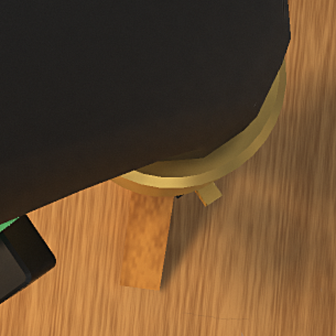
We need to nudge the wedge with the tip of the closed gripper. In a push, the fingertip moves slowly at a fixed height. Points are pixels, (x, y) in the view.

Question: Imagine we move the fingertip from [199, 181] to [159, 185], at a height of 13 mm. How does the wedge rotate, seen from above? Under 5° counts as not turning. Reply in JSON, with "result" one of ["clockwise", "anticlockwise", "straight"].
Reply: {"result": "anticlockwise"}
